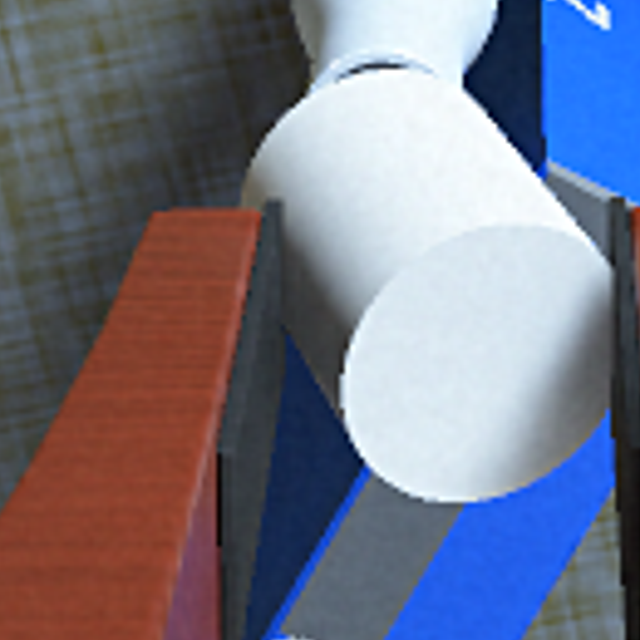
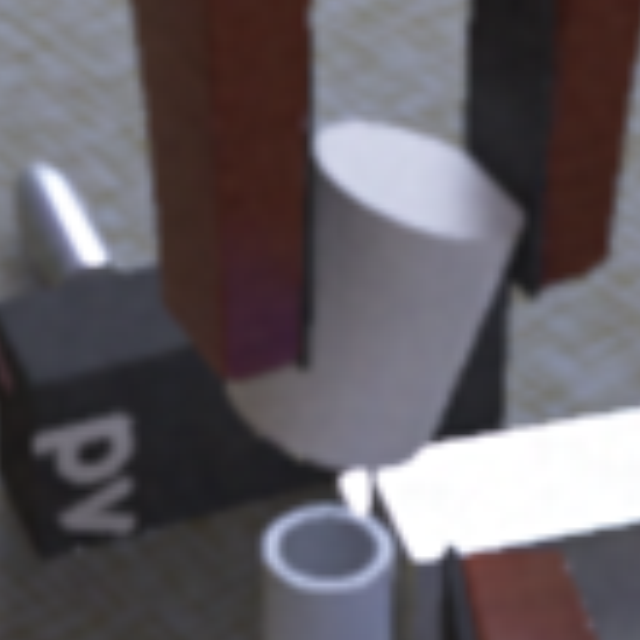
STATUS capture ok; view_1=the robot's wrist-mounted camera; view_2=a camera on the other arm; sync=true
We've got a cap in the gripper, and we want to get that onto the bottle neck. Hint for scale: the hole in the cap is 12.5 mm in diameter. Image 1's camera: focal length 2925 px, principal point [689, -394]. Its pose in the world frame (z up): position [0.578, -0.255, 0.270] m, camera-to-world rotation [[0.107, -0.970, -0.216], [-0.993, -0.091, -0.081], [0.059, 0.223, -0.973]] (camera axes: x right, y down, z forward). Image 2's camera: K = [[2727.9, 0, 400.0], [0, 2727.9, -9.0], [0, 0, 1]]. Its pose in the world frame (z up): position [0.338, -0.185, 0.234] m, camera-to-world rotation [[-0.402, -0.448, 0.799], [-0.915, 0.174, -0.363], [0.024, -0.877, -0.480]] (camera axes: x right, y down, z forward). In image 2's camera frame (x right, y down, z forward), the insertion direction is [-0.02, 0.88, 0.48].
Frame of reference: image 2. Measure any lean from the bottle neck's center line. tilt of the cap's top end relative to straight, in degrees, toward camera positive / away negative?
-7°
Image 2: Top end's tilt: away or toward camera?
away
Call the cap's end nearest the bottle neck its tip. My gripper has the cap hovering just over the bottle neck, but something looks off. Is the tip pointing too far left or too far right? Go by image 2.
Too far left.
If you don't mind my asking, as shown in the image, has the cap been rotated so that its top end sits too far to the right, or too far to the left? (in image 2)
Its top end sits 19° too far to the right.
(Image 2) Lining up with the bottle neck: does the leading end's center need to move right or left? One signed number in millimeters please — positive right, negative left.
0.4
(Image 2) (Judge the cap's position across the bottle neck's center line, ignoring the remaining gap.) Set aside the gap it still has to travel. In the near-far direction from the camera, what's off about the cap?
It's too far from the camera.
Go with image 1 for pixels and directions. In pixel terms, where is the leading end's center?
[371, 194]
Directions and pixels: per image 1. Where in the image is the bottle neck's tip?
[381, 122]
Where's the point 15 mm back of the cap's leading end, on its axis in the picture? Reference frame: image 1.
[450, 307]
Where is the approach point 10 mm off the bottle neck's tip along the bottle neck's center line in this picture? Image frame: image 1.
[374, 184]
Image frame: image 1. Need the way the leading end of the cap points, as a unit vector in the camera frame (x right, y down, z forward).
[-0.40, -0.26, 0.88]
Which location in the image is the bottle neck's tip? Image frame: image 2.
[328, 547]
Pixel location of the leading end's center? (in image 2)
[325, 411]
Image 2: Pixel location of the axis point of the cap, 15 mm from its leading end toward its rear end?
[390, 253]
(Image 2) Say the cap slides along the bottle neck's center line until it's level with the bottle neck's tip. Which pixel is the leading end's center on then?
[323, 541]
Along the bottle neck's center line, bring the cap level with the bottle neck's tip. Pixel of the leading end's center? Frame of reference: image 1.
[381, 111]
